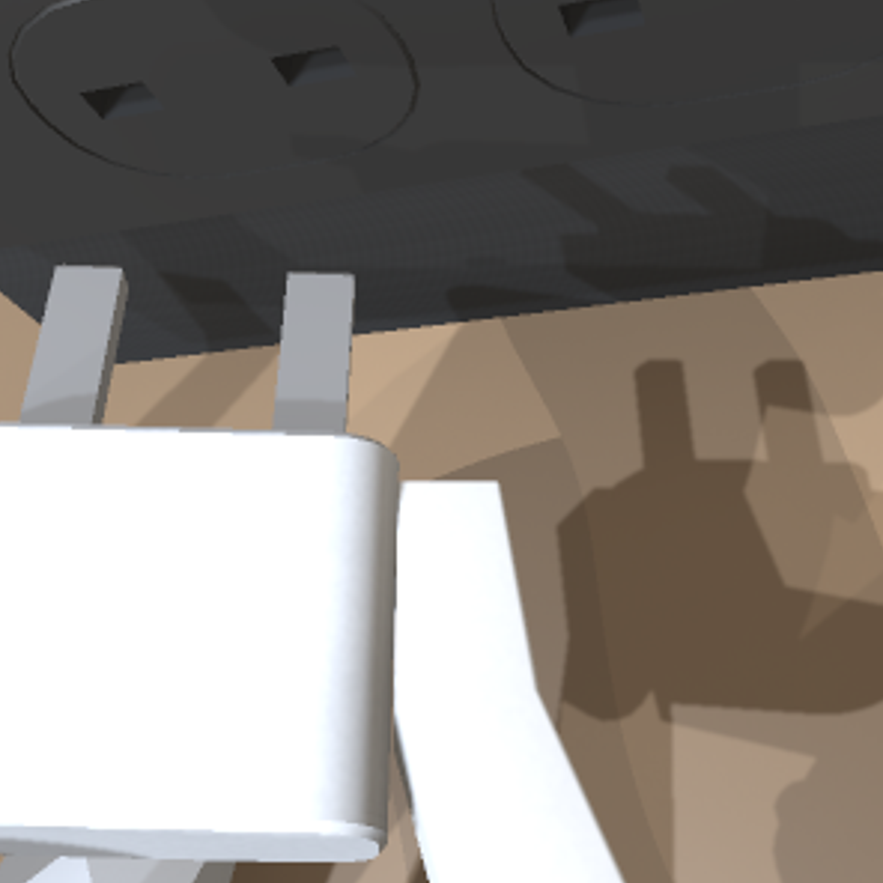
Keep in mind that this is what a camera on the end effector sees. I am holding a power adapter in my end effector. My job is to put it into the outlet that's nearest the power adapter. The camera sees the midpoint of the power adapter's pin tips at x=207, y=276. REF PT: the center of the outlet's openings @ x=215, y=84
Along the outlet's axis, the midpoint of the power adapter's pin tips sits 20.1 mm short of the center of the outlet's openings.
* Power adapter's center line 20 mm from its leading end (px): x=176, y=487
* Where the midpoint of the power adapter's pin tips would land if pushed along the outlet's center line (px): x=234, y=104
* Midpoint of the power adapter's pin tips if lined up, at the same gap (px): x=187, y=257
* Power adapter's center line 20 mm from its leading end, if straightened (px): x=175, y=489

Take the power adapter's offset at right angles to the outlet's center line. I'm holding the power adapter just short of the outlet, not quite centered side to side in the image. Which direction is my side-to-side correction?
Leftward.

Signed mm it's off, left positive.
-2 mm

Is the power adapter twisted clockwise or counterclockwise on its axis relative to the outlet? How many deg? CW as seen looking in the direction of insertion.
Clockwise, 20 degrees

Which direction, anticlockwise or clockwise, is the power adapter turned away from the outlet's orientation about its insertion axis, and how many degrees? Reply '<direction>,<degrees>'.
clockwise,20

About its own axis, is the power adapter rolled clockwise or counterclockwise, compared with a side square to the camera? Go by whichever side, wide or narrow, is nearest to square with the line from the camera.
Counterclockwise

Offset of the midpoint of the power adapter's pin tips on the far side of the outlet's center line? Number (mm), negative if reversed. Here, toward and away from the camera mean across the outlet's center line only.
3

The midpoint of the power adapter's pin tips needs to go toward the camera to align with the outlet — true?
Yes
